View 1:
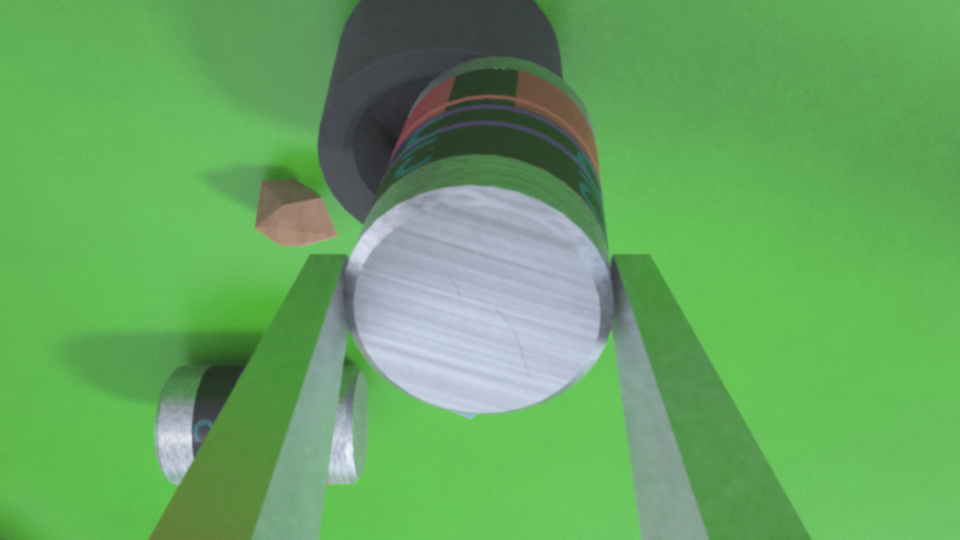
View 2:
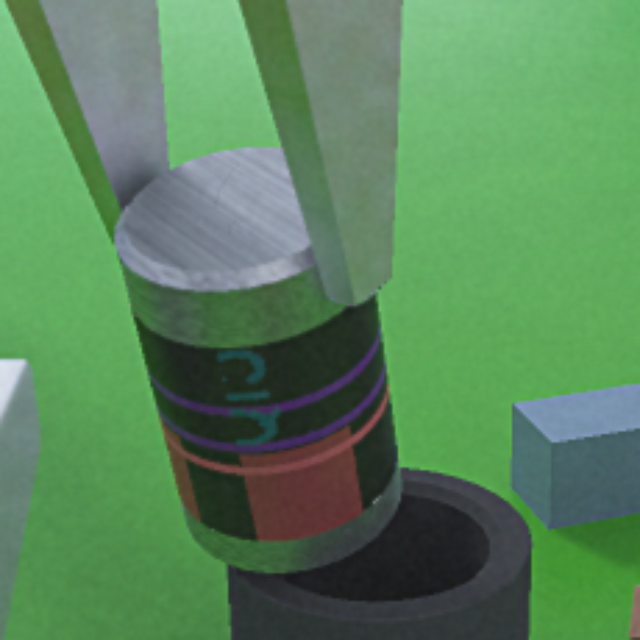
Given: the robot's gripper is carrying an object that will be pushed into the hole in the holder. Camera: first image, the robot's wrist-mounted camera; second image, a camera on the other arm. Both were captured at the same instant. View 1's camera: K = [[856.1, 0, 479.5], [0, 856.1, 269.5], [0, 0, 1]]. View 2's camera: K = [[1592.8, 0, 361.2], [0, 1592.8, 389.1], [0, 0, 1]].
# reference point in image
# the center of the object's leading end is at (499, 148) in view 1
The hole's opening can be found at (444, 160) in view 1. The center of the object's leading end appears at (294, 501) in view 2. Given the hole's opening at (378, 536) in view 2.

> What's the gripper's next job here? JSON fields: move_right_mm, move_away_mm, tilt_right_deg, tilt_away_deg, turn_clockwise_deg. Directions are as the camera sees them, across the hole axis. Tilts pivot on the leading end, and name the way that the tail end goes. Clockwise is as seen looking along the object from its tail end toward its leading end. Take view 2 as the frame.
{"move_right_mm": 15.0, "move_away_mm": -0.2, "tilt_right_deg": 6, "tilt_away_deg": 14, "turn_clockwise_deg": 0}
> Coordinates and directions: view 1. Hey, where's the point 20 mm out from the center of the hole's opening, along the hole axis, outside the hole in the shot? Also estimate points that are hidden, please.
(440, 222)
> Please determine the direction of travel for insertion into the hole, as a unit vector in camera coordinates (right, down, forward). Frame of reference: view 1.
[0.01, -0.71, 0.70]
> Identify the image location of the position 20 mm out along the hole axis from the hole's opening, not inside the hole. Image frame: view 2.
(377, 437)
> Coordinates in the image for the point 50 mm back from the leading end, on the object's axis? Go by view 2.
(250, 273)
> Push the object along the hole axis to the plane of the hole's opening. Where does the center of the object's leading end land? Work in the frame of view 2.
(295, 537)
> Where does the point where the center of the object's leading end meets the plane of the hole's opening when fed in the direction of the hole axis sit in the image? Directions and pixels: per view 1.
(499, 126)
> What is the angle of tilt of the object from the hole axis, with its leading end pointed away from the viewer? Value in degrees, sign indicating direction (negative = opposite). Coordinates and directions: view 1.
15
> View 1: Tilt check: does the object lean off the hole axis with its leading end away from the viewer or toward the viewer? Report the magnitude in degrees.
Away, 15°
